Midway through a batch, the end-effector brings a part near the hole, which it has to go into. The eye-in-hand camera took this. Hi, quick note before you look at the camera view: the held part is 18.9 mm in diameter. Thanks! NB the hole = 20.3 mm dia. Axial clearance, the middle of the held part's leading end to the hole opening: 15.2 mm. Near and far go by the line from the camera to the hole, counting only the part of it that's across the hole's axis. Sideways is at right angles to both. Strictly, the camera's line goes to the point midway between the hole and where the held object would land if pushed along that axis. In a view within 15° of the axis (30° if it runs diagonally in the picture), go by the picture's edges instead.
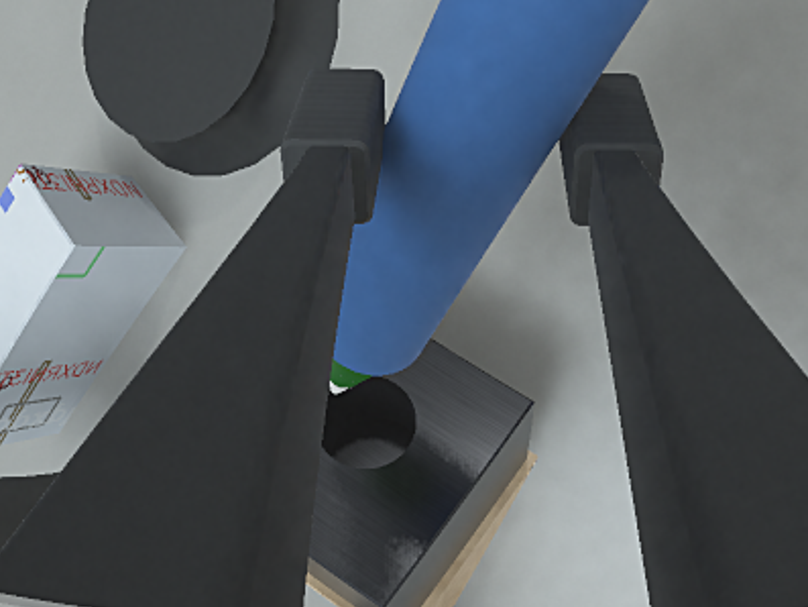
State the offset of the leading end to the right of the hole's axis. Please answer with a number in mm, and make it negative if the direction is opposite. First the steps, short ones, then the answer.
Leading end at [335, 389], hole at [365, 420]
Gap along the axis ≈ 15.2 mm
Pushed straight in, it lands at [345, 420]
Its miss has a component of 18.6 px left
Scale that way ≈ 5.0 px/mm
Offset = 18.6 / 5.0 = 3.7 mm
Answer: -3.7

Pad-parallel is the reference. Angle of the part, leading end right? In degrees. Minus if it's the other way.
-19
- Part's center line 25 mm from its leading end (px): [366, 328]
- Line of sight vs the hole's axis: 23 deg
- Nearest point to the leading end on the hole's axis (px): [356, 390]
